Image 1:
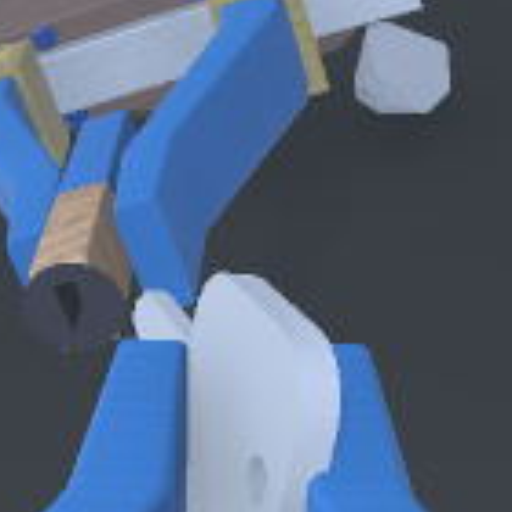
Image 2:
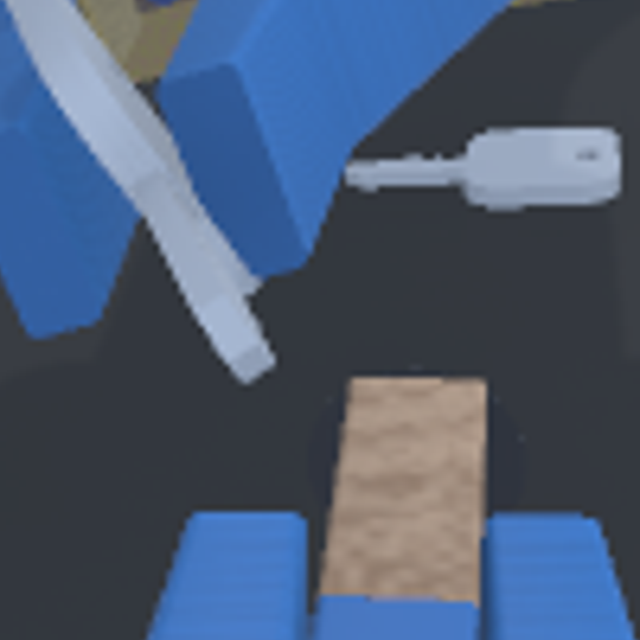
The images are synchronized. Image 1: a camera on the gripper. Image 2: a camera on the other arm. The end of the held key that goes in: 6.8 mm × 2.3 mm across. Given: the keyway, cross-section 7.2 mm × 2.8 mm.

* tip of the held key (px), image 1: (144, 311)
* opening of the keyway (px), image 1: (74, 308)
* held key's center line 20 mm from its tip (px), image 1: (198, 381)
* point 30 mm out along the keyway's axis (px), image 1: (32, 469)
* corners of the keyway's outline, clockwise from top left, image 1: (52, 286), (73, 280), (95, 329), (74, 334)
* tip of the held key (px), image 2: (251, 363)
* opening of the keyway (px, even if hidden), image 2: (416, 465)
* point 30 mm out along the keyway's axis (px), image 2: (436, 238)
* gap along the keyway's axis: 8 mm
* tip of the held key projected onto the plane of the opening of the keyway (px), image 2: (234, 432)
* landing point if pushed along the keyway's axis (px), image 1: (150, 274)

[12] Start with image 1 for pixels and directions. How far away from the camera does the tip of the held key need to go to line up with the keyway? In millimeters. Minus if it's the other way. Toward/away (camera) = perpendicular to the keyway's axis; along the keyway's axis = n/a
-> 7

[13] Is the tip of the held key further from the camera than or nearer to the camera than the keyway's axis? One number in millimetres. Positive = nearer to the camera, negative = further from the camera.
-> 7

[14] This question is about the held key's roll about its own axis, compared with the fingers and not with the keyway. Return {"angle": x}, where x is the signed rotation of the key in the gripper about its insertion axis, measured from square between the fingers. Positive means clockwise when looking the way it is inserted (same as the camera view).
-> {"angle": 10}

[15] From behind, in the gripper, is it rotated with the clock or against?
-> with

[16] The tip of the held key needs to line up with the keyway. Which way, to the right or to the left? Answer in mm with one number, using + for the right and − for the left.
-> -8

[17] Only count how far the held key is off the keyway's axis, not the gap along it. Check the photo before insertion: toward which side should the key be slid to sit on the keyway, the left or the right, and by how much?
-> The left, 8 mm

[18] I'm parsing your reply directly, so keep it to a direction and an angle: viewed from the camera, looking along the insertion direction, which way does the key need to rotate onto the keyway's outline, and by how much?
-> counterclockwise 30°

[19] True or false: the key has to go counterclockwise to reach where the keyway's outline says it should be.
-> True.

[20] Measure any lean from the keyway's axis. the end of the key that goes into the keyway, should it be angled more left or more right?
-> right

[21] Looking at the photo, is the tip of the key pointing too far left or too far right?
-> It's pointing too far left.

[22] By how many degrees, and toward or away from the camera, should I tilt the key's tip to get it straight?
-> 16 degrees, toward the camera.
